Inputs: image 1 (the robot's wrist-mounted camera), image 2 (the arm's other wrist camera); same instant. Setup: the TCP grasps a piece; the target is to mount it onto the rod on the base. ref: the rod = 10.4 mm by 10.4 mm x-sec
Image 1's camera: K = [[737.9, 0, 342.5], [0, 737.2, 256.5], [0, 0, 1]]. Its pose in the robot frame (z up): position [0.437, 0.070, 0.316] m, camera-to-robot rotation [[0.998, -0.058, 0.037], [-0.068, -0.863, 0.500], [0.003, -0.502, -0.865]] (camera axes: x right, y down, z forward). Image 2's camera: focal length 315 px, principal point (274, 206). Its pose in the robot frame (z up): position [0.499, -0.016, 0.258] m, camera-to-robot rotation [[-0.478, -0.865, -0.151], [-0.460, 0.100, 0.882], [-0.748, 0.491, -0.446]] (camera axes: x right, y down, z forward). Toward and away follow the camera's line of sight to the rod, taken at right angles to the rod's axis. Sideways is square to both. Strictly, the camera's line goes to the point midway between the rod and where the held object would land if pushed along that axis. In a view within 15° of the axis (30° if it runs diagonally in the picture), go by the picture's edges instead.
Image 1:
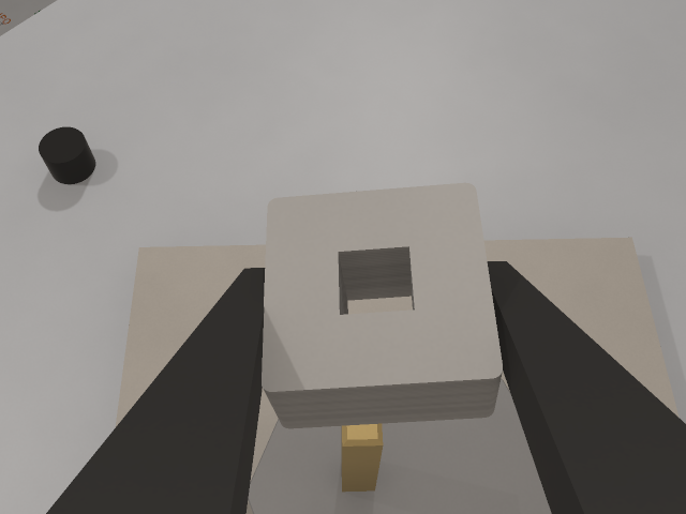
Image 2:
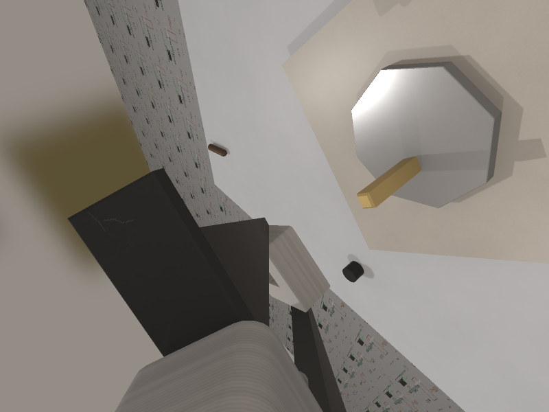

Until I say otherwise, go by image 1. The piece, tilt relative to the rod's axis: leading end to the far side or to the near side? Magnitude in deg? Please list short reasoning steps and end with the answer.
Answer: Leading end at (381, 326)
10 mm back along its center line: (377, 301)
If it were straight, that would be at (383, 303)
The difference has a component of 1.1 px to the far side
At about 5.09 px/mm, that's 1.1 / 5.09 = 0.2 mm
Its back end leans asin(0.2 / 10) = 1° that way, so its leading end points to the near side
Answer: 1° to the near side

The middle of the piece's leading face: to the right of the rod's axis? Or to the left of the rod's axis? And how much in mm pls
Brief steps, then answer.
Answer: Leading end at (381, 326), rod at (362, 424)
Gap along the axis ≈ 59.6 mm
Pushed straight on, it lands at (370, 424)
Its miss has a component of 8.1 px right
Scale that way ≈ 3.9 px/mm
Offset = 8.1 / 3.9 = 2.1 mm
Answer: 2.1 mm right

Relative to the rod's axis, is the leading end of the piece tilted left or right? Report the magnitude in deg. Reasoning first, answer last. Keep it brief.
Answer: Leading end at (381, 326)
10 mm back along its center line: (377, 301)
If it were straight, that would be at (383, 303)
The difference has a component of 6.0 px left
At about 5.71 px/mm, that's 6.0 / 5.71 = 1.1 mm
Its back end leans asin(1.1 / 10) = 6° that way, so its leading end points right
Answer: 6° right

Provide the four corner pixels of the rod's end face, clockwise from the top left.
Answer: (346, 410), (376, 409), (377, 439), (347, 439)

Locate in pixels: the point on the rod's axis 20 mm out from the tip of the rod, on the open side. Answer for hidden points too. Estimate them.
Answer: (364, 398)

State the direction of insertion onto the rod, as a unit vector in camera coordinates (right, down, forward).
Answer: [0.00, 0.50, 0.87]

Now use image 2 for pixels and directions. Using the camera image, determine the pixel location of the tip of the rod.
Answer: (364, 201)

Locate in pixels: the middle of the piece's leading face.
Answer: (292, 253)

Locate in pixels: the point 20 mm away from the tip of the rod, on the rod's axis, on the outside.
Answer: (343, 218)

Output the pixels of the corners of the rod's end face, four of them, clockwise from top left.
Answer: (357, 196), (366, 195), (372, 206), (362, 207)

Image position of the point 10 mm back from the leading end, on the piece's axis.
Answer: (278, 266)

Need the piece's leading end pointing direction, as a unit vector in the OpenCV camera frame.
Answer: [0.71, -0.58, 0.39]

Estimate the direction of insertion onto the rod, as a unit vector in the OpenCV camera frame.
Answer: [0.75, -0.49, 0.45]

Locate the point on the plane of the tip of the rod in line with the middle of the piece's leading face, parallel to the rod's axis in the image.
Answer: (363, 198)

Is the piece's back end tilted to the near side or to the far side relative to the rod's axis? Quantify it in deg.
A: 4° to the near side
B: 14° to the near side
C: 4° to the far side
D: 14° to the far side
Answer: C

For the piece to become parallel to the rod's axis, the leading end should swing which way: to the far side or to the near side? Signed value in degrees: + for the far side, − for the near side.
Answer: 4

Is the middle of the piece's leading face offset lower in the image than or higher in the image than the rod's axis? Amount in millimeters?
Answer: 1.9 mm higher

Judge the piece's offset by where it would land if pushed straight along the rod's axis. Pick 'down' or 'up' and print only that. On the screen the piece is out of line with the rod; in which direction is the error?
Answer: up
